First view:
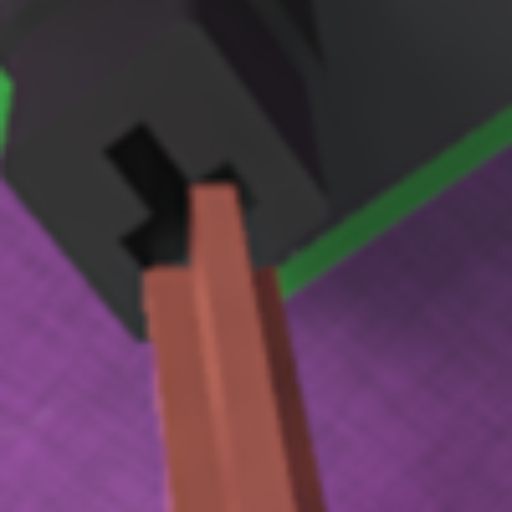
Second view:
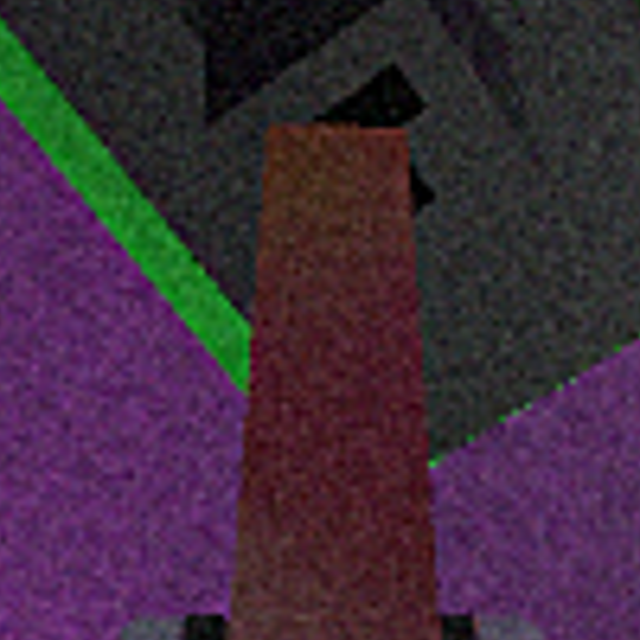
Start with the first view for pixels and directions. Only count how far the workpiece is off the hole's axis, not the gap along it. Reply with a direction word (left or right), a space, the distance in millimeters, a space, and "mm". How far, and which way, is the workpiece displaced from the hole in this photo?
right 3.6 mm
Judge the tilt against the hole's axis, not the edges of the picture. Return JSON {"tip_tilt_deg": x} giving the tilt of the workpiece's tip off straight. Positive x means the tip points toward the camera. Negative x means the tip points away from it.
{"tip_tilt_deg": 2.2}
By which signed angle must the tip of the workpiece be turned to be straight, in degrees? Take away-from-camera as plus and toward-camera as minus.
+2.2°
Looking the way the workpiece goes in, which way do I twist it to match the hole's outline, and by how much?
Counterclockwise, 36.7°
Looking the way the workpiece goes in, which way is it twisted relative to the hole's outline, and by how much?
Clockwise, 36.7°
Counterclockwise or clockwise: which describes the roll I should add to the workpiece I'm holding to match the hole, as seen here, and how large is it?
Counterclockwise, 36.7°.
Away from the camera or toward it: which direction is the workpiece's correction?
Toward the camera.
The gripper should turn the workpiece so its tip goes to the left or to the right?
So the tip goes to the right.
